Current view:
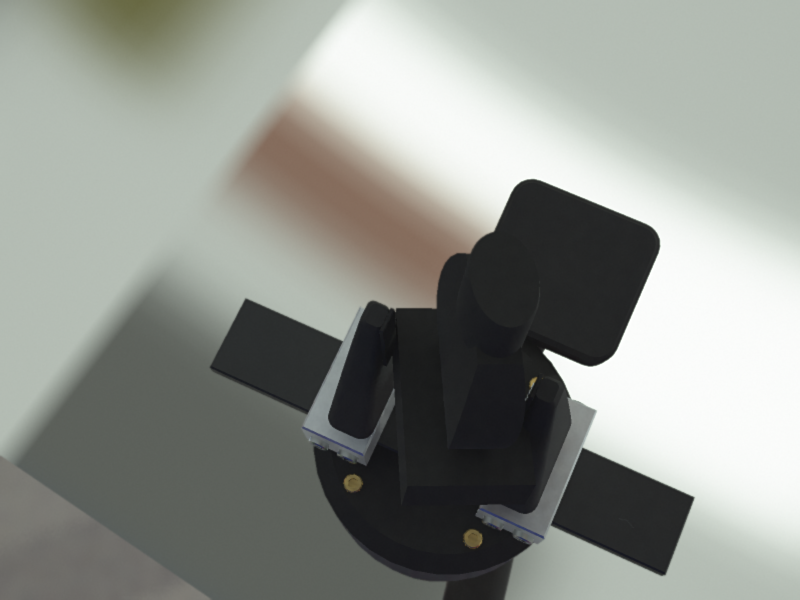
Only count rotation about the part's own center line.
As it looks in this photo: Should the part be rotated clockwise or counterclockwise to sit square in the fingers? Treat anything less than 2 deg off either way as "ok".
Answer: clockwise
